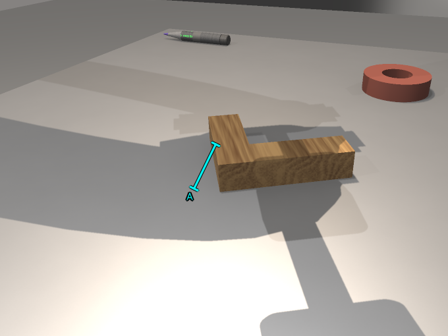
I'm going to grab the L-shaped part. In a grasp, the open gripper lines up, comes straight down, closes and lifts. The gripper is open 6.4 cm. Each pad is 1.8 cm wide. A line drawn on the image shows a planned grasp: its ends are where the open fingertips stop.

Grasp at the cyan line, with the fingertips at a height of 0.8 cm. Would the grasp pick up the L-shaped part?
No.
